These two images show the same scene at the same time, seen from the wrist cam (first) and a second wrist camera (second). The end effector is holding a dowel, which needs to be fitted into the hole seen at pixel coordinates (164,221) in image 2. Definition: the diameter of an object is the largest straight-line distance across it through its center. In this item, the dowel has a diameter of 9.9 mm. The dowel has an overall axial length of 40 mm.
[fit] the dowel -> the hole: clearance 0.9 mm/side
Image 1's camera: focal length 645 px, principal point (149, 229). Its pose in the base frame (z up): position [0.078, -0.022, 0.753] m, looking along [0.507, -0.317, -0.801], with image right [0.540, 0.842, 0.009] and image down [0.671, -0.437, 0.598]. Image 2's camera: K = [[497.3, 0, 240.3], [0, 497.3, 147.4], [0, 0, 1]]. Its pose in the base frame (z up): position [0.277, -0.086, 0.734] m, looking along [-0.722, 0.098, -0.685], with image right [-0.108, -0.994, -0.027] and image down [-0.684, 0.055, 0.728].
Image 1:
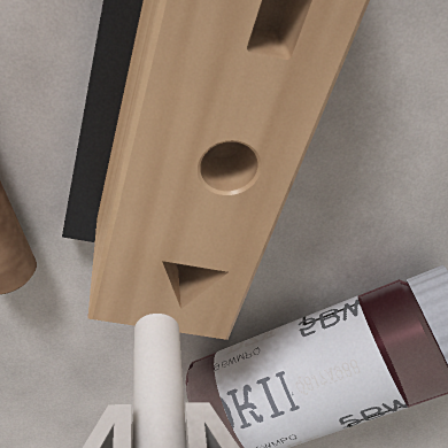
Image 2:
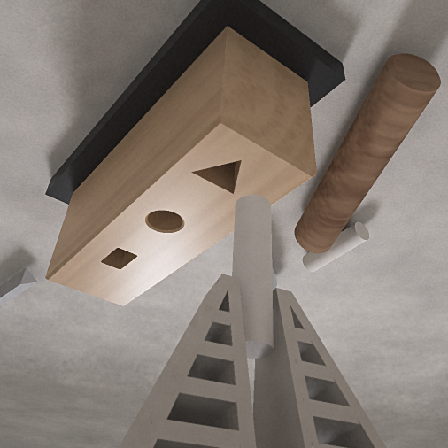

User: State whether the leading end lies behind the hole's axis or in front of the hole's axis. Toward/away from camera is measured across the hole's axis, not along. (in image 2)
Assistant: in front
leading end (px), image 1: (156, 329)
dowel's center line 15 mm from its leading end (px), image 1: (158, 383)
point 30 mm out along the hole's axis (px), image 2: (151, 308)
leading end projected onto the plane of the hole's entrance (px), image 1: (155, 296)
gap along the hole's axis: 11 mm
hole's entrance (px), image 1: (229, 168)
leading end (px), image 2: (253, 205)
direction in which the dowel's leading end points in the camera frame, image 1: [-0.01, -0.60, 0.80]
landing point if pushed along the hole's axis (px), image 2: (253, 175)

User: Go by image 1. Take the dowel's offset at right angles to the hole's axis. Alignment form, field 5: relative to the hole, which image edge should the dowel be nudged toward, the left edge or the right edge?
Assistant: Right edge

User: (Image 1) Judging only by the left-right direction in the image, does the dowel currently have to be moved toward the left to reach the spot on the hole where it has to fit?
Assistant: No
